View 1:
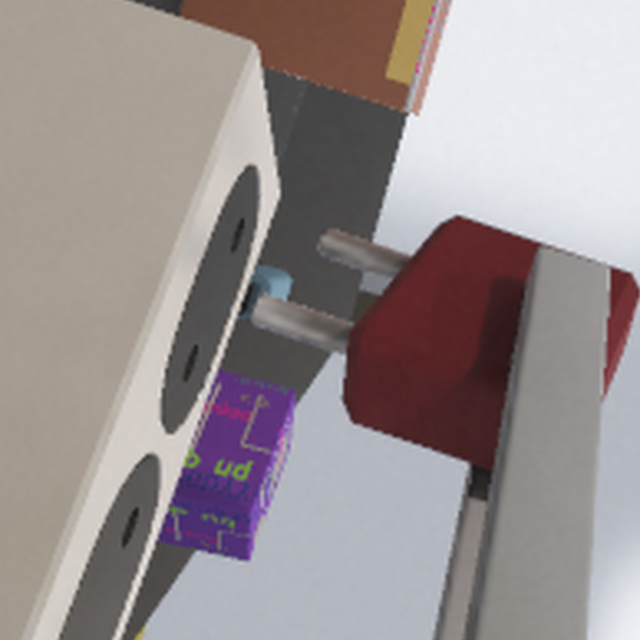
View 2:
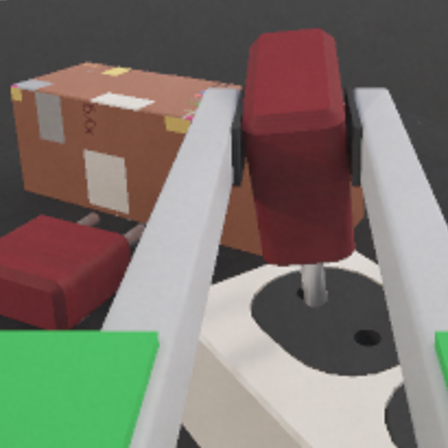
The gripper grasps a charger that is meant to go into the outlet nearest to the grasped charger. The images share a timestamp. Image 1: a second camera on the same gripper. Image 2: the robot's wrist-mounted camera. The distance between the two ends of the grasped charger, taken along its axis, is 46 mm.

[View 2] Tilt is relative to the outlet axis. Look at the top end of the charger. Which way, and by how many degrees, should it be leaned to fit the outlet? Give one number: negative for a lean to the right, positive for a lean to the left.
-5°
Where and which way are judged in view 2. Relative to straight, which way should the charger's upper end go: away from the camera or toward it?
Its upper end should go away from the camera.
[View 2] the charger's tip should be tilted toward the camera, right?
yes
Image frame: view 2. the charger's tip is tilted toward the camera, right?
no
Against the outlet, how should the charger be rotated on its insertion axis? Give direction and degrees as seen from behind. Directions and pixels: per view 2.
Anticlockwise 36°
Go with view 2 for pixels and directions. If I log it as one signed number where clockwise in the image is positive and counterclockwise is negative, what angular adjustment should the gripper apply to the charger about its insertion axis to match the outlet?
-36°
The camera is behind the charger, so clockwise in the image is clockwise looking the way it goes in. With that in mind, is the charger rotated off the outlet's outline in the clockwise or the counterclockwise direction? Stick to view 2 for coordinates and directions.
It's rotated off in the clockwise direction.
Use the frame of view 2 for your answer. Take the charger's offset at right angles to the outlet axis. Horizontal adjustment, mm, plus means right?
4.7 mm
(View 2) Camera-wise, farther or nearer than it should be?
Farther
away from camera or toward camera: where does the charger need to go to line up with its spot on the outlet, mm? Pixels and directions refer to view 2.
toward camera, 4.0 mm
